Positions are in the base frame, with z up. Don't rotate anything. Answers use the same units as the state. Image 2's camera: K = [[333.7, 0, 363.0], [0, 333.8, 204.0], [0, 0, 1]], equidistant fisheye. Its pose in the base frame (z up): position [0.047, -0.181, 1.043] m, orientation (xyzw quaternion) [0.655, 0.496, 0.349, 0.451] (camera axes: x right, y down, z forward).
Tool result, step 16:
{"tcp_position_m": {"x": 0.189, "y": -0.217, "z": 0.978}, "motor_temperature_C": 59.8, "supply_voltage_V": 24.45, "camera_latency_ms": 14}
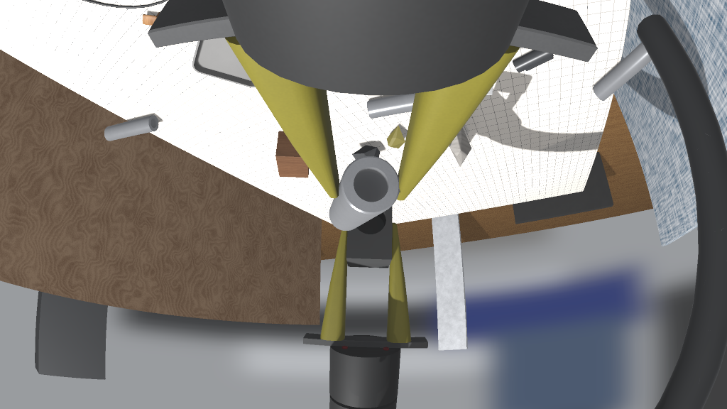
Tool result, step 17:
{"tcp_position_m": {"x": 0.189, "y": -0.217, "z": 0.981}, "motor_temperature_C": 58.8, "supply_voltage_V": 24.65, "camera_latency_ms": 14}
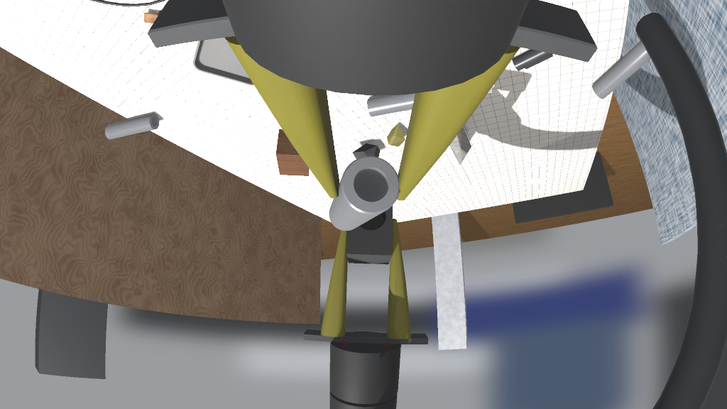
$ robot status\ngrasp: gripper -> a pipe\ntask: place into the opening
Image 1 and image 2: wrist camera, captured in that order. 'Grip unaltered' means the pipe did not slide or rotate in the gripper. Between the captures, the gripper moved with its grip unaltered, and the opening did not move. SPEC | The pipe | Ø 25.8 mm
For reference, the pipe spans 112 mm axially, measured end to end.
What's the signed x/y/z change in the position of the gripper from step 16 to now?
{"x": 0.000, "y": 0.000, "z": 0.003}

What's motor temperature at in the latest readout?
58.8 C

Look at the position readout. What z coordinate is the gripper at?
0.981 m

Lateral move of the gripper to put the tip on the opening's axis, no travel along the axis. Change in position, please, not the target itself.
{"x": 0.005, "y": 0.018, "z": -0.005}
